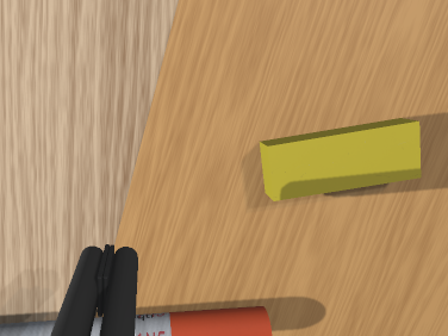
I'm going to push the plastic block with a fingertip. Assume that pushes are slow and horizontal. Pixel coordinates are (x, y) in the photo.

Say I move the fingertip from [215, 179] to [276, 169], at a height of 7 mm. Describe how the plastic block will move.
It slides along with almost no turn.
